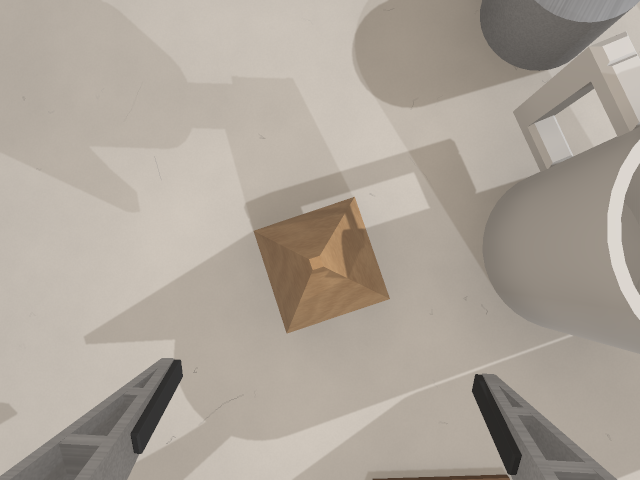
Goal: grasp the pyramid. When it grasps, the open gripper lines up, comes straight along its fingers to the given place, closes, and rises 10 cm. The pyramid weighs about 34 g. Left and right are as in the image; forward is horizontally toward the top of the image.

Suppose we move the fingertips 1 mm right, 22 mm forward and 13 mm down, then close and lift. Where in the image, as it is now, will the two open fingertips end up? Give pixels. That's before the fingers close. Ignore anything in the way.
(200, 295) and (462, 306)

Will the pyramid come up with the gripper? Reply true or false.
false

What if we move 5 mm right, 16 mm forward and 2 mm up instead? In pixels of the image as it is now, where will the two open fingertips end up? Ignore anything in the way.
(197, 318) and (490, 332)

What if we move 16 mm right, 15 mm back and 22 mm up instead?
(212, 445) and (567, 465)

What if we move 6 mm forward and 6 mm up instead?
(175, 354) and (479, 369)

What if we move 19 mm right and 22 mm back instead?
(240, 439) and (536, 455)

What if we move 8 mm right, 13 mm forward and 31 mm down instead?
(231, 314) and (464, 325)

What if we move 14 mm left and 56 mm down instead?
(196, 337) and (399, 347)
